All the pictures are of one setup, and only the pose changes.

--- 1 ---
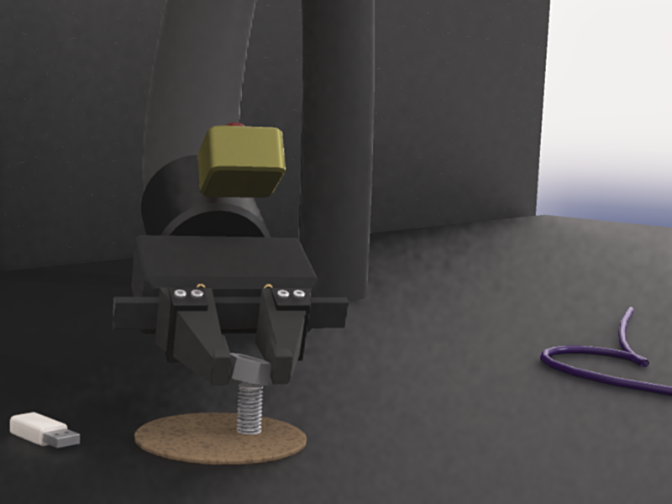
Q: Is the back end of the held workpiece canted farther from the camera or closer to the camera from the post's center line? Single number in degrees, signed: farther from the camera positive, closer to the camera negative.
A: 6
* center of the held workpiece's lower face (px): (244, 379)

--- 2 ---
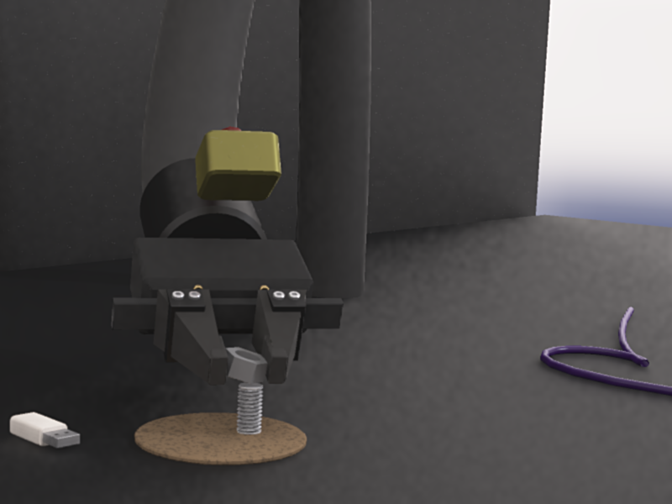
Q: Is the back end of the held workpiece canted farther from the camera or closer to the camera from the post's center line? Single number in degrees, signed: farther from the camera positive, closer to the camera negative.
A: -3
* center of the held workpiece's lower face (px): (240, 375)
